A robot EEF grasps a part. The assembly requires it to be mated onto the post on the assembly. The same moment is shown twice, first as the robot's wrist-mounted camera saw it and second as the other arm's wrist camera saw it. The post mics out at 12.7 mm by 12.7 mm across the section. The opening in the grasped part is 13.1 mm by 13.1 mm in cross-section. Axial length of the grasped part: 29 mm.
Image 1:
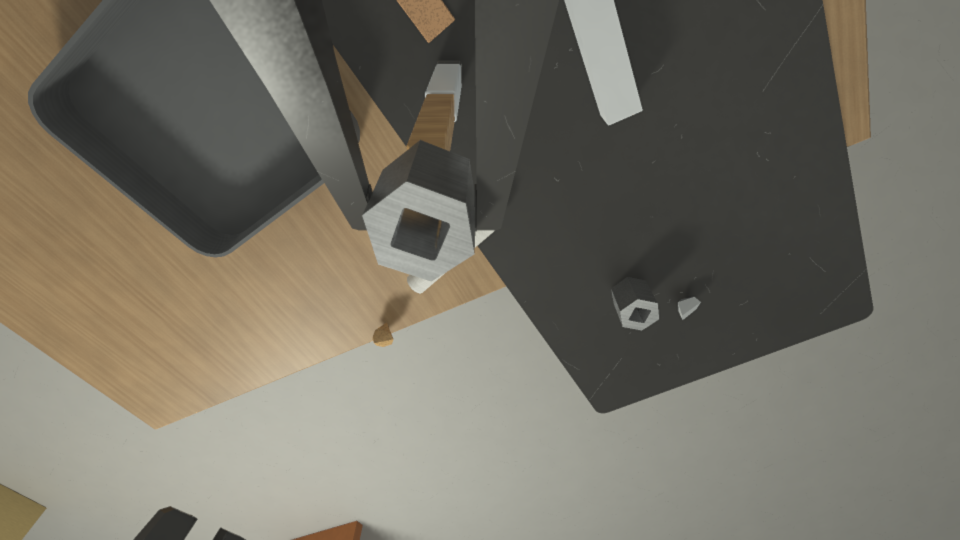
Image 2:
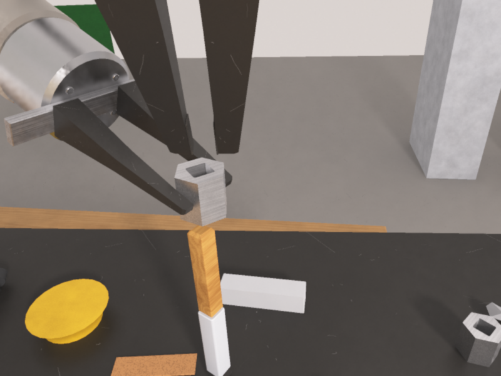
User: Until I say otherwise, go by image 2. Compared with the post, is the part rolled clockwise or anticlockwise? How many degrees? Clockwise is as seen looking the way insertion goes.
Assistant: Clockwise, 22°

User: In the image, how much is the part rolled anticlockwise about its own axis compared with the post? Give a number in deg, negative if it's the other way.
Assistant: -22

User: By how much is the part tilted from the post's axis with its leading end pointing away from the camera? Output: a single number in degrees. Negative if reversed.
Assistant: 2

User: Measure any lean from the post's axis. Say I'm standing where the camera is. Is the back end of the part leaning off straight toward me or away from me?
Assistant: Toward

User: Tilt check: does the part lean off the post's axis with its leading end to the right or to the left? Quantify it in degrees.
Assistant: Left, 1°

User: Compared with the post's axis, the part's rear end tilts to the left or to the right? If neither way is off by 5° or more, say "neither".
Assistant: neither
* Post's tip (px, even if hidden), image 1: (426, 164)
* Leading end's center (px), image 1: (430, 187)
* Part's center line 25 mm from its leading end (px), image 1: (421, 228)
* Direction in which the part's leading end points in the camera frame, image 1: [0.01, -0.59, 0.81]
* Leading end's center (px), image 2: (204, 211)
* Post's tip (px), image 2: (200, 229)
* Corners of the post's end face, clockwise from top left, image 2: (188, 230), (199, 222), (212, 227), (201, 236)
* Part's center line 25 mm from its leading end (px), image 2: (200, 175)
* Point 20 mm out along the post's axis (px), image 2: (197, 202)
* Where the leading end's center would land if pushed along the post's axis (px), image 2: (206, 228)
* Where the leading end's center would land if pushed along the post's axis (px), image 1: (434, 171)
